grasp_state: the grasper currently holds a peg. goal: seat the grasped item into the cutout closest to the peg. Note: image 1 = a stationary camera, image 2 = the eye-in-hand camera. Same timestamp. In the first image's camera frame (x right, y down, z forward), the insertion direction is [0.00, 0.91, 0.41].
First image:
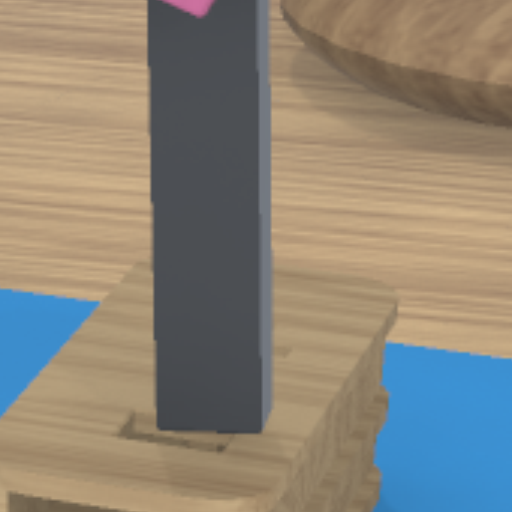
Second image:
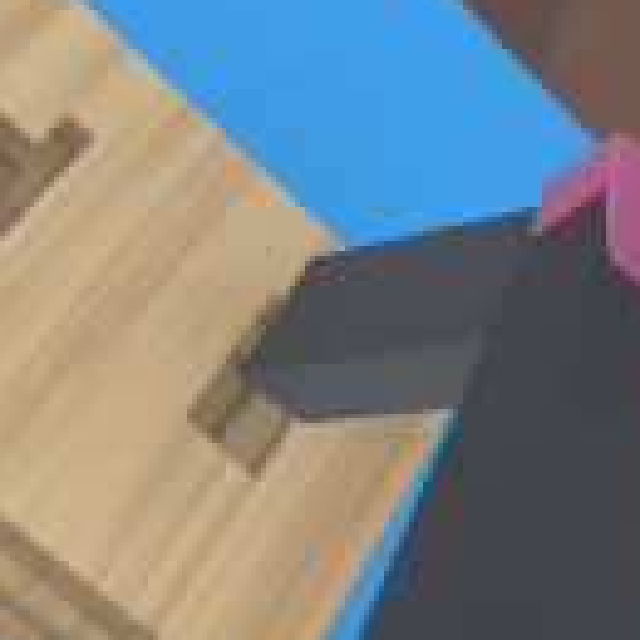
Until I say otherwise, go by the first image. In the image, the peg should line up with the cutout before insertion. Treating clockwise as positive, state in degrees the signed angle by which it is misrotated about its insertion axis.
-5°
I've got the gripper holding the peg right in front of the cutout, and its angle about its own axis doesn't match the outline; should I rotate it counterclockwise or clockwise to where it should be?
Rotate it 5° clockwise.
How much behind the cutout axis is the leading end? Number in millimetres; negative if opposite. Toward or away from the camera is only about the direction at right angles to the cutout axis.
-1.0
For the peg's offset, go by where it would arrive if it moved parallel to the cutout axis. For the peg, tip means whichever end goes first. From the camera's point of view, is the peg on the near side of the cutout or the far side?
The near side.
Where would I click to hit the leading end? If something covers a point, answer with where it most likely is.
[215, 420]
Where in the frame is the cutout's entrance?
[177, 430]
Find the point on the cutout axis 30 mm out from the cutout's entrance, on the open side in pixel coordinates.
[193, 197]
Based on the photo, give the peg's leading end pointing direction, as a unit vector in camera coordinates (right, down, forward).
[0.08, 0.92, 0.39]
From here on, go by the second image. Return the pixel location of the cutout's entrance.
[266, 383]
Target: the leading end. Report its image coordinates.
[305, 339]
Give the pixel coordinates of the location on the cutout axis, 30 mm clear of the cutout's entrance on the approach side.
[447, 334]
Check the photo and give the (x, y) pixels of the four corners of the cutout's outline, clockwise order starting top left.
[274, 297], [338, 353], [258, 475], [188, 416]
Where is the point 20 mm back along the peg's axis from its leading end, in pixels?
[412, 321]
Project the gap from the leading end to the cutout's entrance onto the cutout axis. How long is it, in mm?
2.0 mm
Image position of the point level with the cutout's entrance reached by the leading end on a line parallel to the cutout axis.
[294, 342]
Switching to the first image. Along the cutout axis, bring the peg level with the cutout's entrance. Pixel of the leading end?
[213, 435]
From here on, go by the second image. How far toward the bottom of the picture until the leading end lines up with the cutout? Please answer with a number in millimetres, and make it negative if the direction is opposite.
3.1
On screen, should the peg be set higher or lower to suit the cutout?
lower
